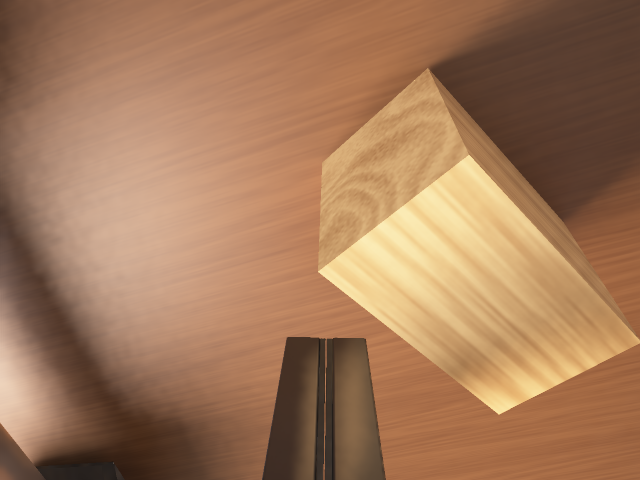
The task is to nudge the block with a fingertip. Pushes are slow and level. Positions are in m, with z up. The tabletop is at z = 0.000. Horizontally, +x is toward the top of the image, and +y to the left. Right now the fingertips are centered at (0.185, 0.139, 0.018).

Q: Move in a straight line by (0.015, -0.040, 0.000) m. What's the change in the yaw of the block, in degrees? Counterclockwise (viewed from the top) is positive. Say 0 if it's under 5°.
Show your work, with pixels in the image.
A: The push goes from (326, 352) to (526, 303).
In the image, it goes mostly right.
The center of mass is at (463, 242).
The push's line passes below the center of mass.
Pushing right, below the center of mass, turns it counterclockwise.
Answer: 37

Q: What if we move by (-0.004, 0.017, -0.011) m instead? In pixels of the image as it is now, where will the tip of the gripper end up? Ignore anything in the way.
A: (255, 328)
